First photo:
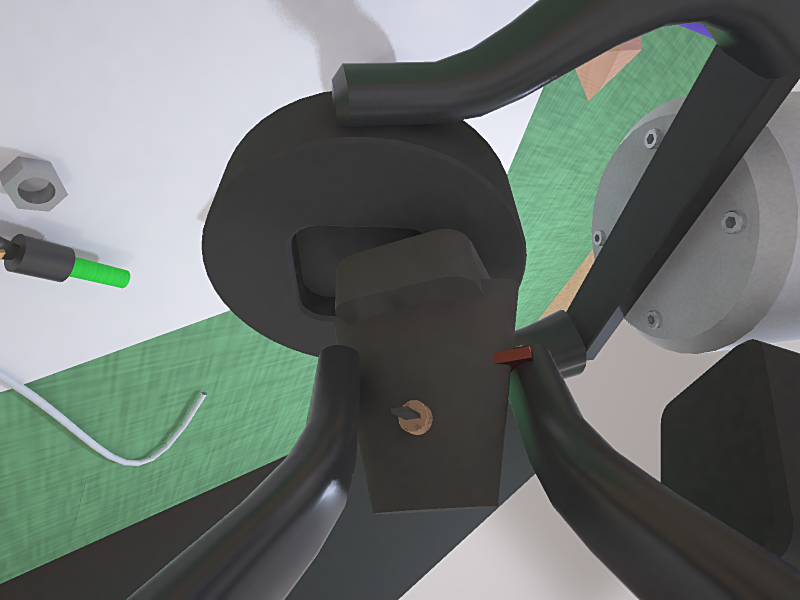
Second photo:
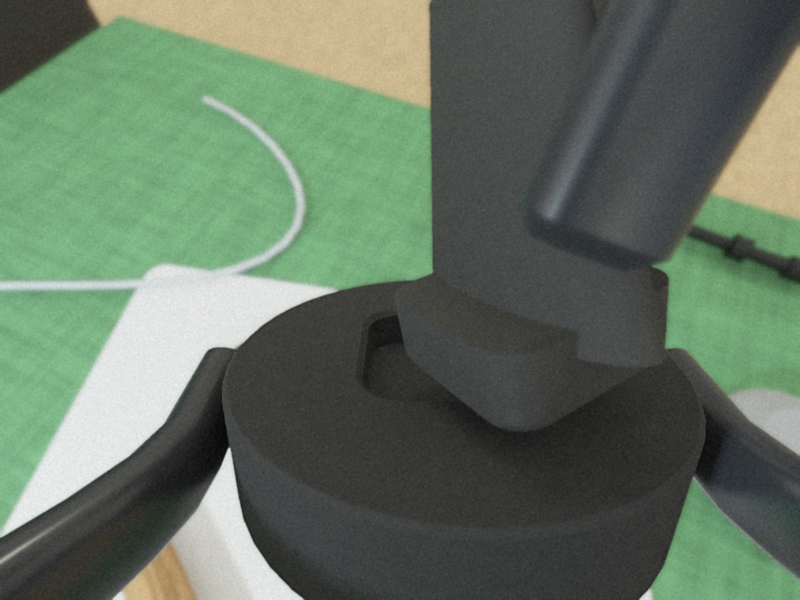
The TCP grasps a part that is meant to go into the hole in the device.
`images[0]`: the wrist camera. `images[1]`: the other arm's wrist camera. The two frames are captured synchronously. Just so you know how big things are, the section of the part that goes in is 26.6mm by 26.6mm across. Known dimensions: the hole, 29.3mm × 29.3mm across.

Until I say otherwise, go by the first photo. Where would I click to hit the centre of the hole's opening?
(361, 280)

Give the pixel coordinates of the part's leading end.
(418, 275)

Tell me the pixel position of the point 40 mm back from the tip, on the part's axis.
(431, 488)

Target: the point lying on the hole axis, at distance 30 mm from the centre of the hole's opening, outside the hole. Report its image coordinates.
(355, 404)

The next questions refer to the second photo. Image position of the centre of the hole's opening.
(454, 345)

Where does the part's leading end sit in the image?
(524, 351)

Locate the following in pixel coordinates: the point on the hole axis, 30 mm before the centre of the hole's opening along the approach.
(466, 154)

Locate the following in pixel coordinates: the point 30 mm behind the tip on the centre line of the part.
(503, 118)

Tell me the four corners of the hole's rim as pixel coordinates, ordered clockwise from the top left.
(370, 310), (520, 310), (577, 397), (359, 396)

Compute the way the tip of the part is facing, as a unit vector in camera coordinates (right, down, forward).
[0.19, 0.90, 0.39]

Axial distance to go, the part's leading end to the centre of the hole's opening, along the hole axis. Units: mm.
5 mm

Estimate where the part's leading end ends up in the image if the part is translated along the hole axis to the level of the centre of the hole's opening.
(520, 384)

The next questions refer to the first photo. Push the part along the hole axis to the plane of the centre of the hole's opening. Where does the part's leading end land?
(417, 256)

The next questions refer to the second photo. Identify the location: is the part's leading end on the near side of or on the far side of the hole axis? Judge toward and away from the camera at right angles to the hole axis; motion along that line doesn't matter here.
near side

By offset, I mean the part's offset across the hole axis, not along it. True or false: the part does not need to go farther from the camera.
False

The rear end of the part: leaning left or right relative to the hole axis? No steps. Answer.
left

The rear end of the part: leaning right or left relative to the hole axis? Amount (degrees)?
left, 11°

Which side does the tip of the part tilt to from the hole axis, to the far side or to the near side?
far side

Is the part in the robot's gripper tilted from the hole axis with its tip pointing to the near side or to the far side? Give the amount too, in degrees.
far side, 4°

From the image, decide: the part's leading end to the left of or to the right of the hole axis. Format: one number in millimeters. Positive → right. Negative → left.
10

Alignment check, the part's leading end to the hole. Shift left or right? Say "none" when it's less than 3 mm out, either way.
left

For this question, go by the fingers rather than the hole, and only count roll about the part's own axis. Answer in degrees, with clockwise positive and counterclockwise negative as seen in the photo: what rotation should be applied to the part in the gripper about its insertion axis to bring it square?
+26°

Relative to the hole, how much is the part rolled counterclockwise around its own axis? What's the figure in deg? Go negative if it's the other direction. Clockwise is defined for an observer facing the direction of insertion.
28

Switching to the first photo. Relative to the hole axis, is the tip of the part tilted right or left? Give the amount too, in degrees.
left, 1°

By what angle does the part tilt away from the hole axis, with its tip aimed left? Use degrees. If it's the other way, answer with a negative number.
1

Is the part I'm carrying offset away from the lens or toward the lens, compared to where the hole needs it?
It's offset toward the lens.

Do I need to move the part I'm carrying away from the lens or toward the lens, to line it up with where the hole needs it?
I need to move it away from the lens.
